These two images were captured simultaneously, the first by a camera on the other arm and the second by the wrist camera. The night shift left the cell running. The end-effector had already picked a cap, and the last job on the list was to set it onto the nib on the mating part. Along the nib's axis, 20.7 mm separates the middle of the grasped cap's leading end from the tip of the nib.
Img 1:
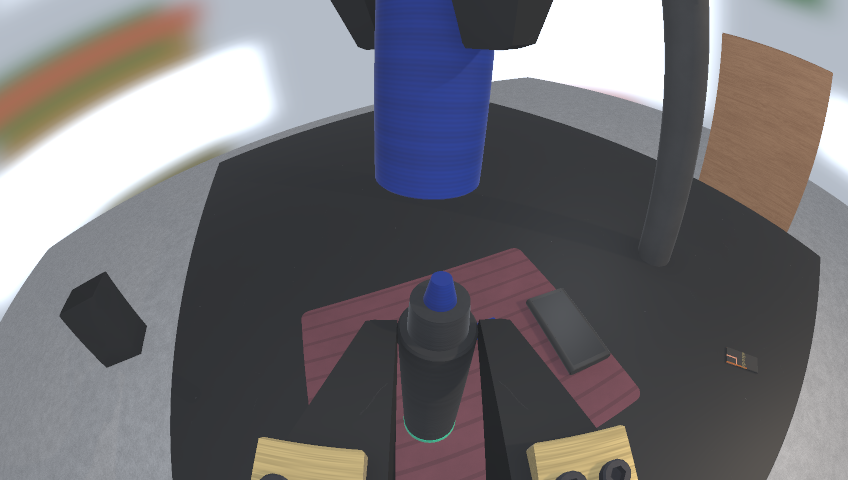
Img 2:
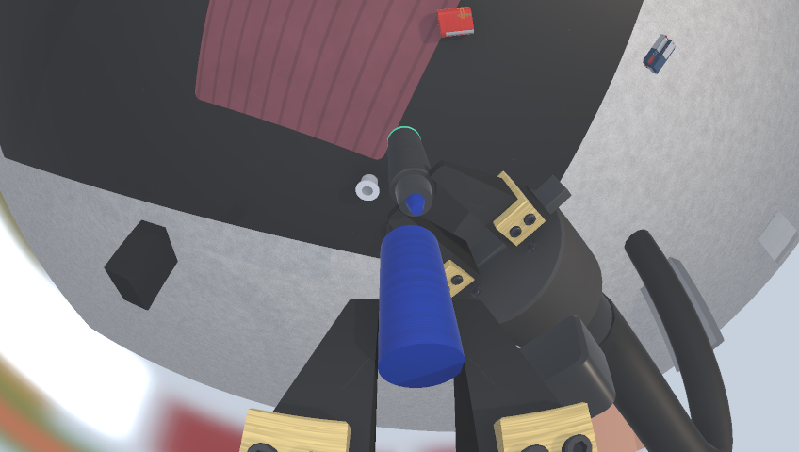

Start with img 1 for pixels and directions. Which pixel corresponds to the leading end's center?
(427, 176)
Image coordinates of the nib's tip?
(441, 278)
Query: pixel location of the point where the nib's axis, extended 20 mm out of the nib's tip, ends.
(448, 187)
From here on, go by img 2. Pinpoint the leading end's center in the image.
(409, 249)
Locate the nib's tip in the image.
(416, 210)
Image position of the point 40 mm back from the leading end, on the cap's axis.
(421, 366)
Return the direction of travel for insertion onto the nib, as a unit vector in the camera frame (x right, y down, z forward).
[-0.04, -0.57, 0.82]
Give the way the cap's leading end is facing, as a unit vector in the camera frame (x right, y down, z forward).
[-0.03, -0.52, 0.85]
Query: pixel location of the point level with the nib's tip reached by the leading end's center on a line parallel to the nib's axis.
(405, 212)
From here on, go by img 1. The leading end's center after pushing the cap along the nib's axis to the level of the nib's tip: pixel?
(424, 269)
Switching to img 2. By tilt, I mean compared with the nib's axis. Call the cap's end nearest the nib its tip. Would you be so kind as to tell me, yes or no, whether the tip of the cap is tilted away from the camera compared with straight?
Yes
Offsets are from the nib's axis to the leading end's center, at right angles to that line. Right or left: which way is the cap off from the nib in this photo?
It's off to the left.
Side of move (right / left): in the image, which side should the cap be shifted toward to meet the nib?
Right
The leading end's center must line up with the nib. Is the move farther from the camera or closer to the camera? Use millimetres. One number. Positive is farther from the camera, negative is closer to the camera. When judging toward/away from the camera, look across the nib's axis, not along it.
-0.2
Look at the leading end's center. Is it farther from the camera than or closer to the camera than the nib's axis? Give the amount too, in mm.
Farther, 0.2 mm
